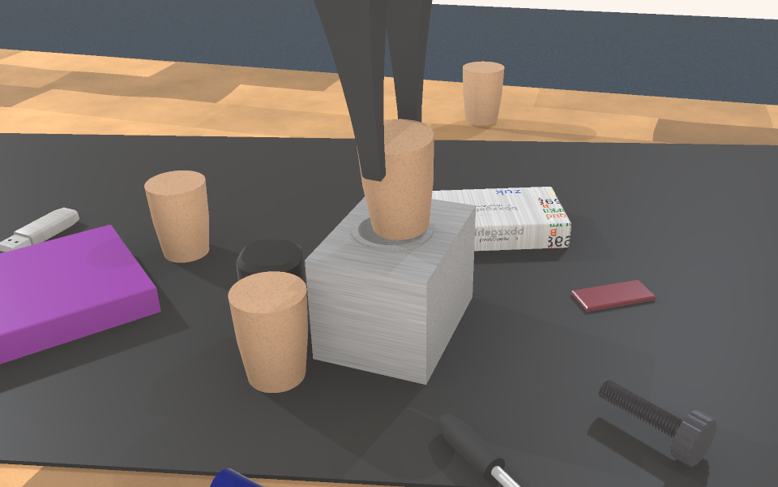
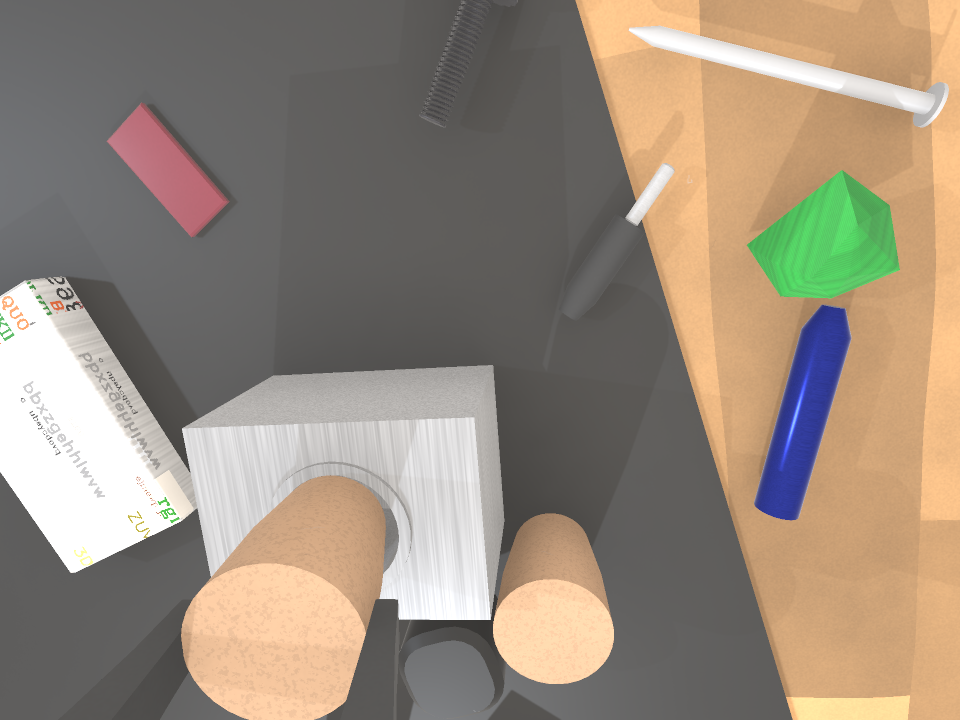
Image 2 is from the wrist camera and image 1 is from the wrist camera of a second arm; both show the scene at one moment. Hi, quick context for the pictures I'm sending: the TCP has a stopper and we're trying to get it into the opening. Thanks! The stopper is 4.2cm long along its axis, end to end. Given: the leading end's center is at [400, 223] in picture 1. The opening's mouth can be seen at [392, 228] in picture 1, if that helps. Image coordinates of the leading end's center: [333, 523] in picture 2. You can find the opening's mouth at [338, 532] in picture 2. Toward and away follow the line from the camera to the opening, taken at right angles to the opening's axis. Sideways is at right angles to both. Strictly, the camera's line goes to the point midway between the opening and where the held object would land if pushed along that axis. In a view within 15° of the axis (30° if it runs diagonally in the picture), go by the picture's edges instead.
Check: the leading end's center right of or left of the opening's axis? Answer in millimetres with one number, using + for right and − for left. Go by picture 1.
3.6

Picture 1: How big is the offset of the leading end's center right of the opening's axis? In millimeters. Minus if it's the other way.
3.6

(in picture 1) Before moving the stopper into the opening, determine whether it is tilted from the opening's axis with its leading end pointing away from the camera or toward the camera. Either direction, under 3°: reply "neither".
away

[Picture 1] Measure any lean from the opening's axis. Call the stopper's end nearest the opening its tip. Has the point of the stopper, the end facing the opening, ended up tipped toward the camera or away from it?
Away from it

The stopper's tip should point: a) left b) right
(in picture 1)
a

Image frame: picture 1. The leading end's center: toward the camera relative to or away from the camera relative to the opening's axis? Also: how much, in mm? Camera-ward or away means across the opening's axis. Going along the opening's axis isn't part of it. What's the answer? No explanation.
2.0 mm toward

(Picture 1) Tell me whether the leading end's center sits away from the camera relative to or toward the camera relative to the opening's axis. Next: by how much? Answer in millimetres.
2.0 mm toward
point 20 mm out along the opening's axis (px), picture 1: [391, 186]
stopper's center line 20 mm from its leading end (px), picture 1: [397, 183]
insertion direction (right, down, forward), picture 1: [0.02, 0.88, 0.48]
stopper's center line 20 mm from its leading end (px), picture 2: [310, 572]
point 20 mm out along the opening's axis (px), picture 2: [306, 580]
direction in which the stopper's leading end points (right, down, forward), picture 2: [0.00, -0.23, 0.97]
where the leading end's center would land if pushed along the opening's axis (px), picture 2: [338, 517]
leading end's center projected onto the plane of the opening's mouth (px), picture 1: [400, 230]
